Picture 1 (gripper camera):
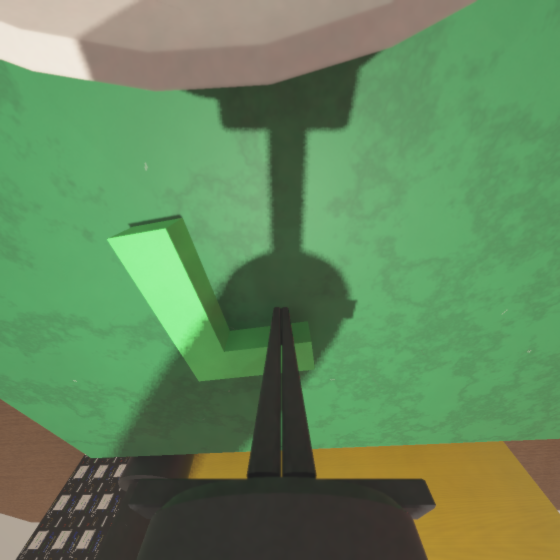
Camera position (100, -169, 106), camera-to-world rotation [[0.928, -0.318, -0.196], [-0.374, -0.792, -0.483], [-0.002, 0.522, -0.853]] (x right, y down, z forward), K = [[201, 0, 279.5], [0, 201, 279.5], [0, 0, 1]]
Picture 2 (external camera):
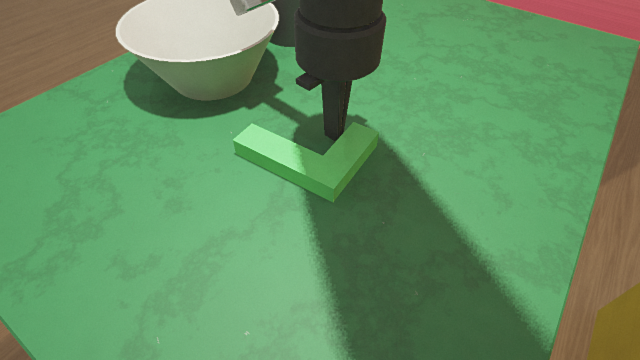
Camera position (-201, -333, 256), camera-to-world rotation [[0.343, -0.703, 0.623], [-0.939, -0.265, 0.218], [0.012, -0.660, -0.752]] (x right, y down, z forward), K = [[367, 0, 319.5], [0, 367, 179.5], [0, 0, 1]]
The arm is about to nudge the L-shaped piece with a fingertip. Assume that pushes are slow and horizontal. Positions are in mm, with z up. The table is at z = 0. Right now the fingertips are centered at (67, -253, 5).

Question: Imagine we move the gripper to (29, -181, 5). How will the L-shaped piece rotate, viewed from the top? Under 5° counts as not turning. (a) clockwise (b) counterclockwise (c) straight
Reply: b
